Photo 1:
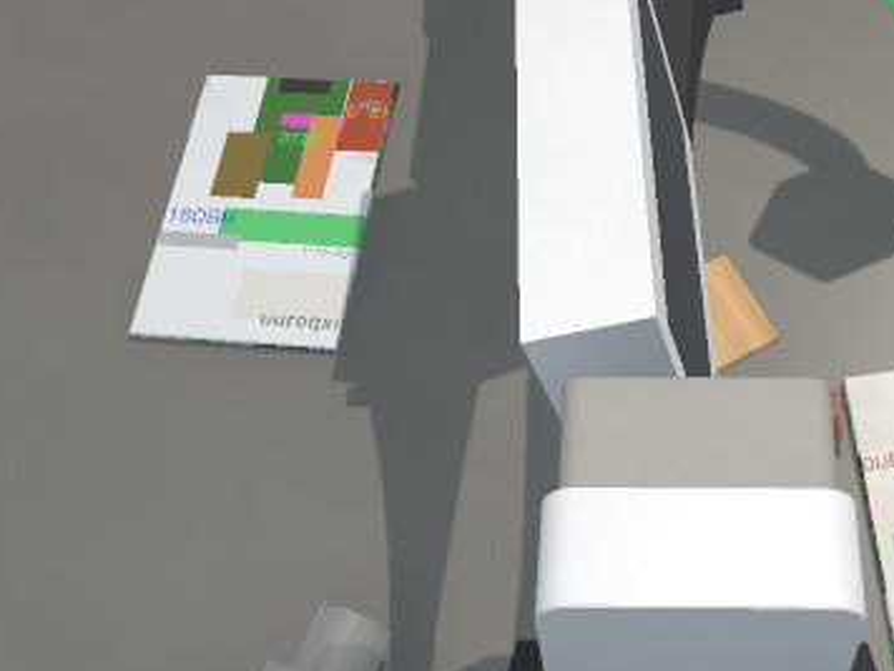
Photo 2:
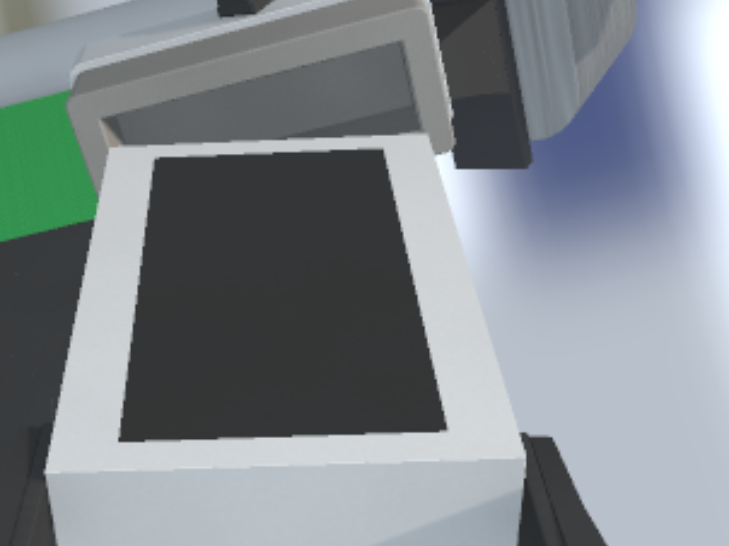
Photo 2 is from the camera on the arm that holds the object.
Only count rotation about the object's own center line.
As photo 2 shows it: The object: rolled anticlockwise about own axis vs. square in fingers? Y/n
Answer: Yes
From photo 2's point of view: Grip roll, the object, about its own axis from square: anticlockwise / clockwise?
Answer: Anticlockwise
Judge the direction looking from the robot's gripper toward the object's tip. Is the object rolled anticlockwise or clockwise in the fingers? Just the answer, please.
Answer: Anticlockwise
